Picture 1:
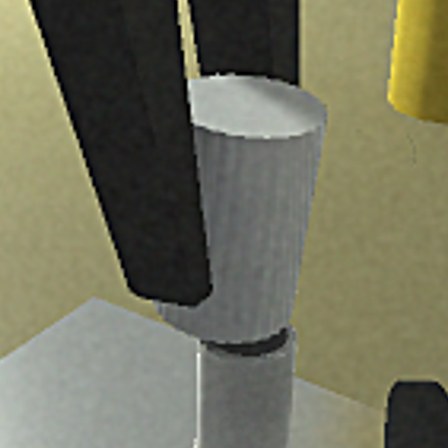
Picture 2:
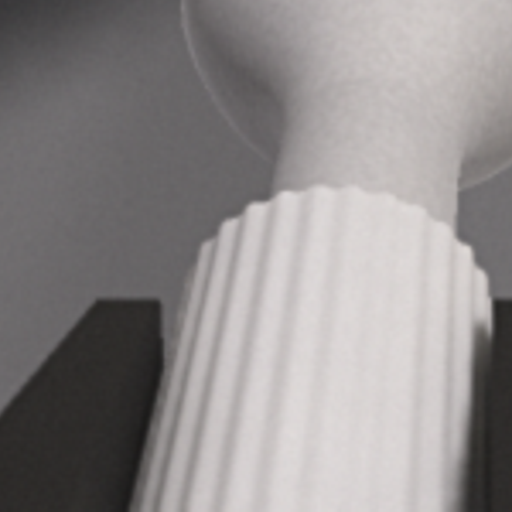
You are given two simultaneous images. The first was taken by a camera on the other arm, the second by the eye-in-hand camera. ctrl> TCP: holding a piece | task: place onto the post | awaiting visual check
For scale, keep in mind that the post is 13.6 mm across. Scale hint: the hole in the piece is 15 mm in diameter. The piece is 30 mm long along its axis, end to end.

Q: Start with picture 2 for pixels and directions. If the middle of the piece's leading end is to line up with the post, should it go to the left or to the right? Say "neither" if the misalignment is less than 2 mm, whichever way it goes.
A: neither
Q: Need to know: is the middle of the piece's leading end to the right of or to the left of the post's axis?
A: left
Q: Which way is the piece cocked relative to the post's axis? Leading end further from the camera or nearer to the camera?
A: nearer
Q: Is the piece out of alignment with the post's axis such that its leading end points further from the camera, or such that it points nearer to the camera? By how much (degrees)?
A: 5 degrees nearer
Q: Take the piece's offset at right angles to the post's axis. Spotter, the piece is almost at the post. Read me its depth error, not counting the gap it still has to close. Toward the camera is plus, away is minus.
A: +4 mm
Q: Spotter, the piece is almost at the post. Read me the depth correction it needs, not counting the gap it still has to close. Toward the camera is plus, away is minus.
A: -4 mm
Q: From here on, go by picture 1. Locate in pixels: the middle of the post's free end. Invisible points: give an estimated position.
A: (247, 332)
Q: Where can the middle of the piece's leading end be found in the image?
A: (222, 301)
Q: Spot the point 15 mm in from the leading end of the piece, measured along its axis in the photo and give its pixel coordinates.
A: (234, 207)
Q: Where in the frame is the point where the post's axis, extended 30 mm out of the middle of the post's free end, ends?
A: (256, 130)
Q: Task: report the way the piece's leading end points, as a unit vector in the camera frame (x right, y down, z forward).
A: [-0.07, 0.85, 0.52]
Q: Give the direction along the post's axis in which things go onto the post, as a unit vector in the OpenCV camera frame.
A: [0.01, 0.88, 0.48]
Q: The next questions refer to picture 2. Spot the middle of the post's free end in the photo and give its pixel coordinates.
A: (345, 334)
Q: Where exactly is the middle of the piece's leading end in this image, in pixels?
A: (337, 316)
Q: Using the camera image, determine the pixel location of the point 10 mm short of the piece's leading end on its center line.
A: (321, 455)
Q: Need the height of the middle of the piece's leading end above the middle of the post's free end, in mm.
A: 4
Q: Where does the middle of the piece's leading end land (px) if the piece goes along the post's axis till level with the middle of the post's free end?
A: (343, 277)
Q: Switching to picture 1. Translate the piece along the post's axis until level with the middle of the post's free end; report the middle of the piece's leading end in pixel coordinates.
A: (221, 323)
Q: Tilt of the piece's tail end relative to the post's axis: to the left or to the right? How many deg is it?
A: 5 degrees right
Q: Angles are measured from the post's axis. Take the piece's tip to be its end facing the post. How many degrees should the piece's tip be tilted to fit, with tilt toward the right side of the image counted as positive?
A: 5°
